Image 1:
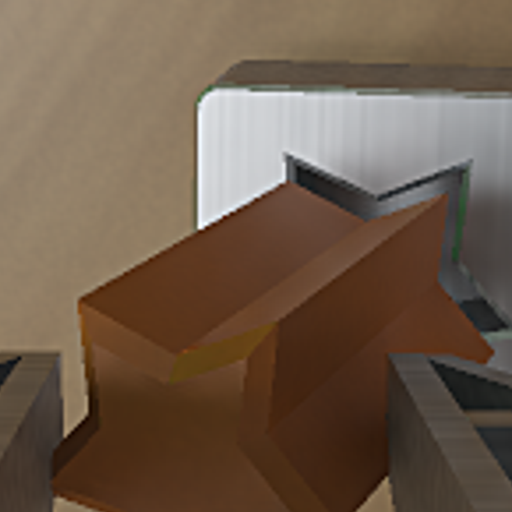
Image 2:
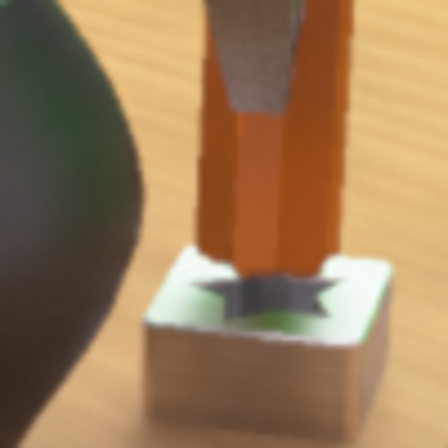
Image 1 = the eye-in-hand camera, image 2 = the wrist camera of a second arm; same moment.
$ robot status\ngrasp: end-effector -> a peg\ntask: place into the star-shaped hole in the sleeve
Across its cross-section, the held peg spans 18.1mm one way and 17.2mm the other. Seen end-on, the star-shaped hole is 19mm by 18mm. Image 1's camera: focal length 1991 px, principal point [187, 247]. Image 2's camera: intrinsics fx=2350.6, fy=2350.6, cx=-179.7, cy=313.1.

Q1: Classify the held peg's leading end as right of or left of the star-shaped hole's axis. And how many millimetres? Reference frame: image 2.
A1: 0 mm
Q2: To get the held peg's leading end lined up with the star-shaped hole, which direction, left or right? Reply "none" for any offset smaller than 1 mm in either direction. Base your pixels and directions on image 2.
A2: none
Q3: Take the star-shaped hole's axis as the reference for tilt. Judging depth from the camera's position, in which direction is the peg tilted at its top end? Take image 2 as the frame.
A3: Away from the camera's position
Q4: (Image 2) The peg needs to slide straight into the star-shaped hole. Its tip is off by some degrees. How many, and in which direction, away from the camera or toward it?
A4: 11 degrees, toward the camera.
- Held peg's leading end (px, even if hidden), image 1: [369, 293]
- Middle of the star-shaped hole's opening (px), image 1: [374, 281]
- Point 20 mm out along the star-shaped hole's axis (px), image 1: [344, 359]
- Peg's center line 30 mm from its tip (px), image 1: [211, 423]
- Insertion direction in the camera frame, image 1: [0.18, -0.22, 0.96]
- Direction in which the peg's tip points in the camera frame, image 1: [0.37, -0.22, 0.90]
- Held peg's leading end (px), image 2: [269, 268]
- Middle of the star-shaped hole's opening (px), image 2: [269, 290]
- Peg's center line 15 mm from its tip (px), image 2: [275, 148]
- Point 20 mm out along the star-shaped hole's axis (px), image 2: [273, 139]
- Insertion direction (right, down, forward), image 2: [0.05, 0.91, 0.41]
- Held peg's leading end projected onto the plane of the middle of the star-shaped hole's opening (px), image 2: [268, 290]
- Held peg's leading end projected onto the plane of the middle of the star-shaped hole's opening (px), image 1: [374, 282]
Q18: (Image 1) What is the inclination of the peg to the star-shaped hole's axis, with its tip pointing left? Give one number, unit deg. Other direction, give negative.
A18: -11
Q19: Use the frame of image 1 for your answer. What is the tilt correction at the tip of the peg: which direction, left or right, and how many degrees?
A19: Left, 11°
